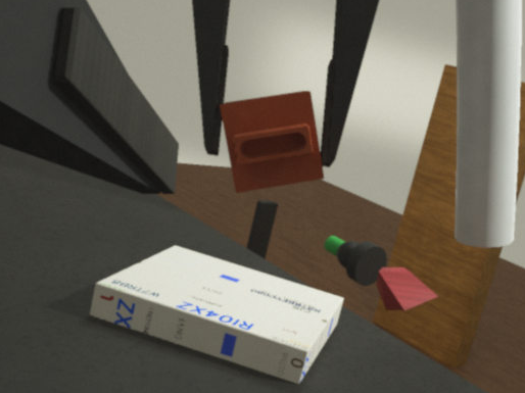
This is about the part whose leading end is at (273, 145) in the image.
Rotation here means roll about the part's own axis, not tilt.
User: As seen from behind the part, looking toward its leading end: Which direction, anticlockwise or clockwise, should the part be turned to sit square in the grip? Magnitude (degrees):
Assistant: anticlockwise, 15°
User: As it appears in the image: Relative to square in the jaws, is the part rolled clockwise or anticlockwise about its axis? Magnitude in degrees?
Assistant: anticlockwise, 15°
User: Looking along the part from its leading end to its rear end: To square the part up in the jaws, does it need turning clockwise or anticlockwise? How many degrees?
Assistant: clockwise, 15°
